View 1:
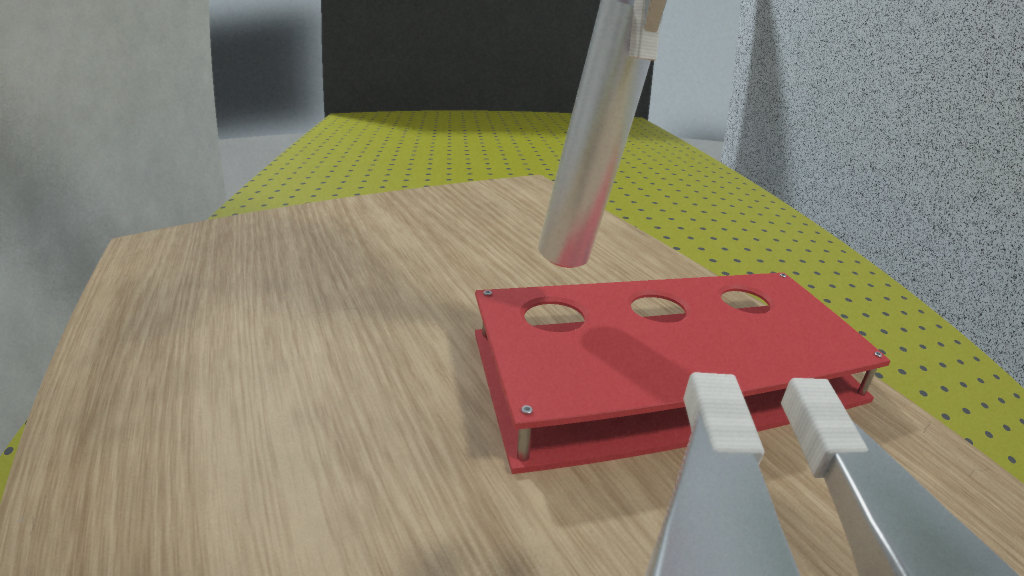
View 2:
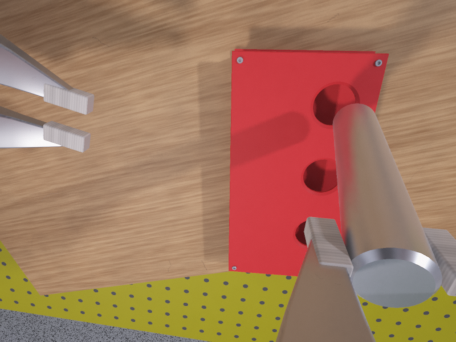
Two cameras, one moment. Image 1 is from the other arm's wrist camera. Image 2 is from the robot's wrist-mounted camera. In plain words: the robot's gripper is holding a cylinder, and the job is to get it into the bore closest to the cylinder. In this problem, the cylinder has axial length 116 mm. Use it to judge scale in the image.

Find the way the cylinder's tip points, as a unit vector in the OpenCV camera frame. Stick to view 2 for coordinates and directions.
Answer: [0.26, -0.52, 0.81]
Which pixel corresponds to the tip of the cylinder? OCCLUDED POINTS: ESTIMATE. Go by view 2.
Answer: (353, 121)
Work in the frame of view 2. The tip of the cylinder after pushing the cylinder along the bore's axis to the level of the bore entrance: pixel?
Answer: (341, 110)
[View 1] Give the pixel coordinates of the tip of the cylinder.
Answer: (562, 255)
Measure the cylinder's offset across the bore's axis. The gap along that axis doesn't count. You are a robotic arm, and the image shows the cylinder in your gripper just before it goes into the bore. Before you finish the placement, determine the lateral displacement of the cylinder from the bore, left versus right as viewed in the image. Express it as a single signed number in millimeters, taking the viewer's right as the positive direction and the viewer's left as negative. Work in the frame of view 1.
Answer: +1.1 mm
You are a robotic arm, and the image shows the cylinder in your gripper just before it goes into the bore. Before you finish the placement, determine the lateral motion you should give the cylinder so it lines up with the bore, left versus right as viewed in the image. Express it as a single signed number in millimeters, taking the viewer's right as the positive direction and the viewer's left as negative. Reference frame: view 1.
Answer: -1.1 mm
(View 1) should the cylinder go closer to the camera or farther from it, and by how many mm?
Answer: closer to the camera, 5.8 mm
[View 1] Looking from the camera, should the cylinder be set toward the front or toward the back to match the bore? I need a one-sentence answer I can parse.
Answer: It should be set toward the front.
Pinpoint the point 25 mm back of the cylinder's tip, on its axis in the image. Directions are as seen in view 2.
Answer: (358, 139)
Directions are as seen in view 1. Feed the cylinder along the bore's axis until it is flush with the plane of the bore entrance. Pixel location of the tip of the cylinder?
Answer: (557, 307)
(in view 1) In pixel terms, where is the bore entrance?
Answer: (554, 313)
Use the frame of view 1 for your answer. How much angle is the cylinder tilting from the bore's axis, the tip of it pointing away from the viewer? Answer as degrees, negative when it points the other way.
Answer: 7
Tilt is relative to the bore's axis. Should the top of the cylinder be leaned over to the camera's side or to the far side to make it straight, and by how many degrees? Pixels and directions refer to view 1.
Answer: To the far side, 7 degrees.
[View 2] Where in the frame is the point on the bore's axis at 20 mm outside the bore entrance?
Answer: (342, 113)
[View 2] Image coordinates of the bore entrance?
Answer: (334, 106)
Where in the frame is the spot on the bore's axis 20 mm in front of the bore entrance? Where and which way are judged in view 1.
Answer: (558, 275)
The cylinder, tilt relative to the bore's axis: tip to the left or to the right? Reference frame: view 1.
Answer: Left
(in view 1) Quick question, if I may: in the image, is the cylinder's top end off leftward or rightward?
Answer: It is off 10° rightward.
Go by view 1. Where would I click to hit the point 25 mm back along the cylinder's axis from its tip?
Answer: (576, 207)
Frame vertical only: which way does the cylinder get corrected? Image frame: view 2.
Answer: Toward the top
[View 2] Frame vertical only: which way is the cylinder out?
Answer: Toward the bottom
